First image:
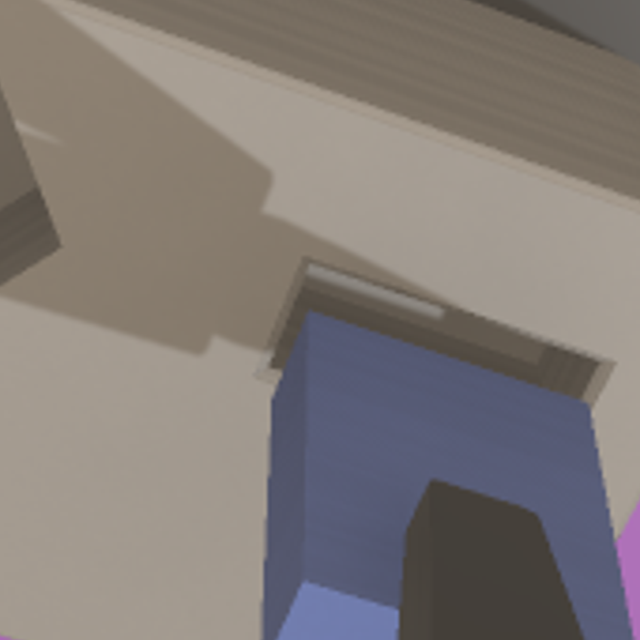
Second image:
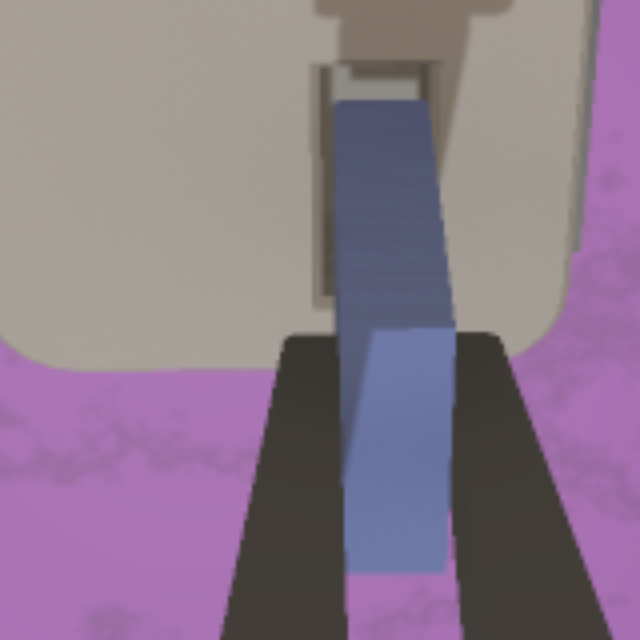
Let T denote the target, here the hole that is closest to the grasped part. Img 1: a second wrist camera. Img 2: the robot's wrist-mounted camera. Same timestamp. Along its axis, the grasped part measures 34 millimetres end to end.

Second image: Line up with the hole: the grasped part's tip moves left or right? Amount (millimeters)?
0 mm
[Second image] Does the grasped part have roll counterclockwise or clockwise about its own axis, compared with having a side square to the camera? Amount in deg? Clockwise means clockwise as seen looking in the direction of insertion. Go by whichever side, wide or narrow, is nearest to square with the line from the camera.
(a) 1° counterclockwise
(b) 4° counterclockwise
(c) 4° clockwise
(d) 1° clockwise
c
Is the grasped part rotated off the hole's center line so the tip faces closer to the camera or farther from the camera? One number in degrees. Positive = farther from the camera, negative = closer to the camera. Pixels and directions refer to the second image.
0
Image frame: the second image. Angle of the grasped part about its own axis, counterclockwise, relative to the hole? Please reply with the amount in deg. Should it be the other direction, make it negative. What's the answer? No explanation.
0
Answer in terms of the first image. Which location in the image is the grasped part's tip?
(430, 401)
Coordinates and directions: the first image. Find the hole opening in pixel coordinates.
(434, 370)
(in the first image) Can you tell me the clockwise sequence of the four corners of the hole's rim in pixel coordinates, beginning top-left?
(310, 269), (602, 367), (552, 464), (267, 372)
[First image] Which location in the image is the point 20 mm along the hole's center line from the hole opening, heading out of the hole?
(445, 513)
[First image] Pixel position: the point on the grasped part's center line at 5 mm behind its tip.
(433, 435)
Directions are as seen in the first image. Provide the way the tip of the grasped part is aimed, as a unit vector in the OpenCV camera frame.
[-0.01, -0.56, 0.83]
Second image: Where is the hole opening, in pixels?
(374, 190)
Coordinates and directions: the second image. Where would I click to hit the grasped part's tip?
(379, 215)
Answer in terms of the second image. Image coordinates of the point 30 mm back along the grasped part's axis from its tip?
(393, 422)
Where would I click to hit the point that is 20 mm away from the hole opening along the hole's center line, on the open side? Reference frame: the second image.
(382, 313)
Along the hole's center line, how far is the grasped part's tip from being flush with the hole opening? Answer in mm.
6 mm
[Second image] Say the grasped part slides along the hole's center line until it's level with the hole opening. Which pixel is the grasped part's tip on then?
(377, 183)
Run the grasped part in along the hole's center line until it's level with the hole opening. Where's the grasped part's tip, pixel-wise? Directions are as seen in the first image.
(428, 364)
